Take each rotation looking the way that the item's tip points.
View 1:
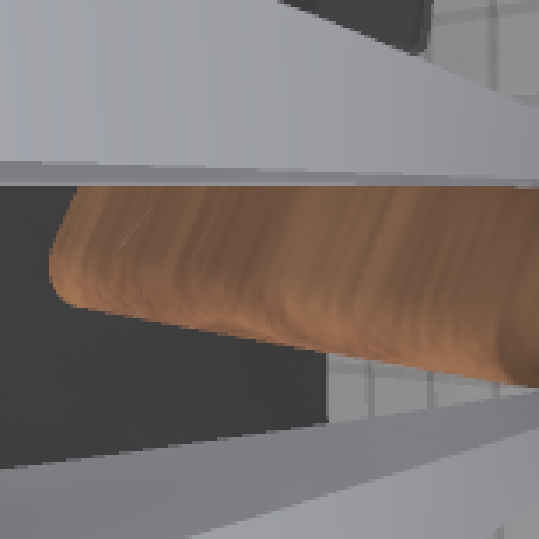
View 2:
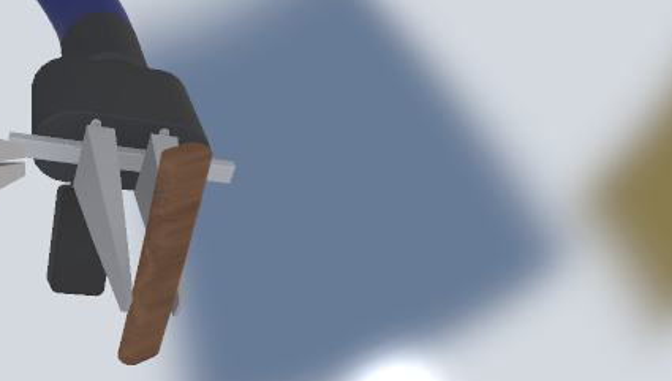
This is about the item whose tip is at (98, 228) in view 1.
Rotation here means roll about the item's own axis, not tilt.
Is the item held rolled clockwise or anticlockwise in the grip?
clockwise
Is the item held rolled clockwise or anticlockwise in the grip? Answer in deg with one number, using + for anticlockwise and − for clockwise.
-27.9
